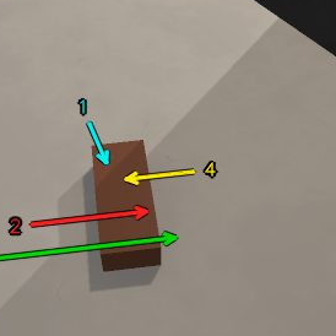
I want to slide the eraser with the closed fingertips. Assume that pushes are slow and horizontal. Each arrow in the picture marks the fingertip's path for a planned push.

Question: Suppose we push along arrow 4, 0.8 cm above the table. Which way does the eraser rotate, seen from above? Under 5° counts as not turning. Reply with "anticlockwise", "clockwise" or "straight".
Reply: anticlockwise
